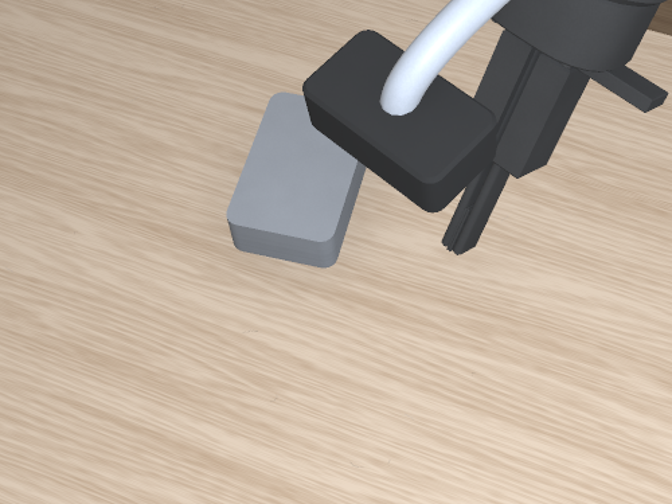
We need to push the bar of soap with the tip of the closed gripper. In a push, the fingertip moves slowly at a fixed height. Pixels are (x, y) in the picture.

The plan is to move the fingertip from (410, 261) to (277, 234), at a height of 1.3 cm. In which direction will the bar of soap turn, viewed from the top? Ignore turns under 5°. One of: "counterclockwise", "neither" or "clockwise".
clockwise
